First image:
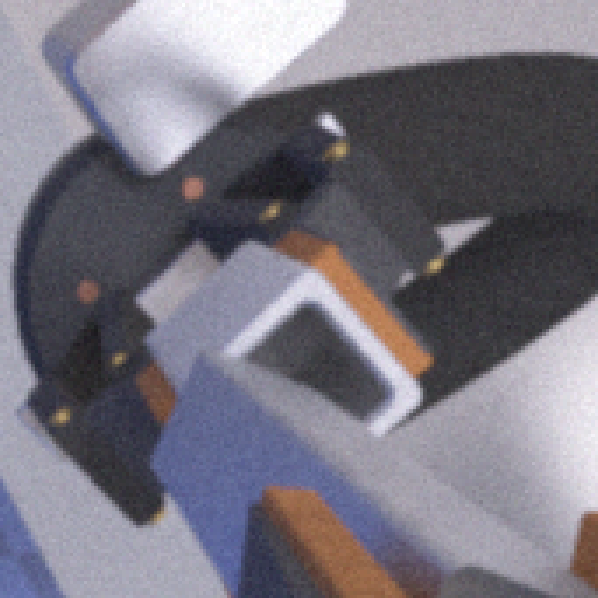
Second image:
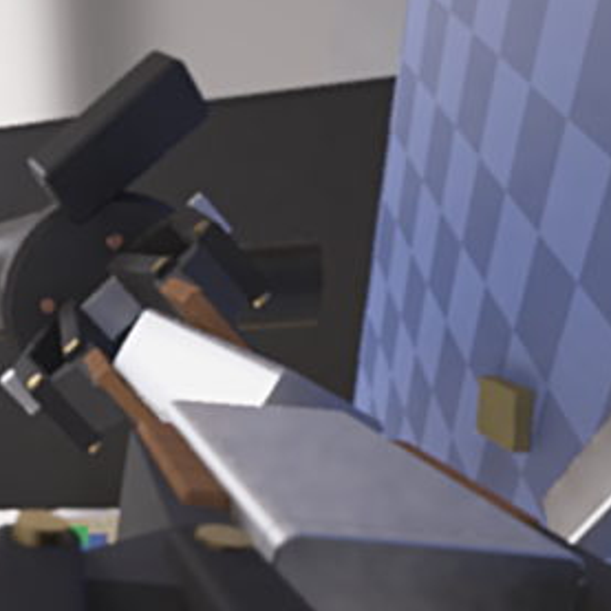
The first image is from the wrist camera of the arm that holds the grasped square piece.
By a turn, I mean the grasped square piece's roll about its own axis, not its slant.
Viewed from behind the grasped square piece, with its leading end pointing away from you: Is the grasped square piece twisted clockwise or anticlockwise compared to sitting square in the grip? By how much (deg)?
17.5° clockwise

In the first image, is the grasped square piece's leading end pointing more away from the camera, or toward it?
away

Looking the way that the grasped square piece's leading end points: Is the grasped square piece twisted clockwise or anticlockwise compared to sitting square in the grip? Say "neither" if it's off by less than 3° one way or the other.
clockwise

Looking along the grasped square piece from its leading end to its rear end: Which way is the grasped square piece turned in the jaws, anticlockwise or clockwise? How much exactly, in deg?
17.5° anticlockwise

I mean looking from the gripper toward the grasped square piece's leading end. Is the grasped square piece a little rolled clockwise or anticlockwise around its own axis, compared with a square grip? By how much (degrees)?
17.5° clockwise
